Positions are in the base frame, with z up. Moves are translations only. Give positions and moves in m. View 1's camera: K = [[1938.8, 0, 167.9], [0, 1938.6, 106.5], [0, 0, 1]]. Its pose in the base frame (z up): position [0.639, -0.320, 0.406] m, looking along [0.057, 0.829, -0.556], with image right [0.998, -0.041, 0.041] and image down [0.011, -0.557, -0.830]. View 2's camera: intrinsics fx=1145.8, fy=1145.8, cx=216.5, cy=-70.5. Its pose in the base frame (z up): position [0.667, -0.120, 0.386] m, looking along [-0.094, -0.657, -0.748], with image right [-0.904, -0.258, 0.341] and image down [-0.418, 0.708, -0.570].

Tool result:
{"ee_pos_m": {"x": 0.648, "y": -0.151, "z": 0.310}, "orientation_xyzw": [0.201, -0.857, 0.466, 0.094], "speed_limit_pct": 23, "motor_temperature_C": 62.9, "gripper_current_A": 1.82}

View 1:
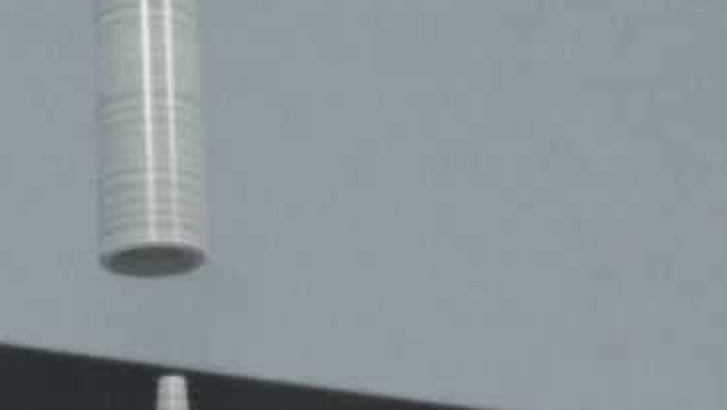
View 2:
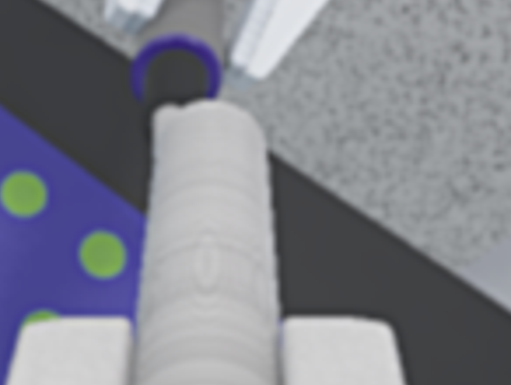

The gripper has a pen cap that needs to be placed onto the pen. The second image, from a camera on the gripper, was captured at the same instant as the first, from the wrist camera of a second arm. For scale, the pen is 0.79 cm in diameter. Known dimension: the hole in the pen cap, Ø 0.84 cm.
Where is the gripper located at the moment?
{"x": 0.648, "y": -0.151, "z": 0.310}
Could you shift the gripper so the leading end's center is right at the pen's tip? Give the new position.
{"x": 0.650, "y": -0.155, "z": 0.299}
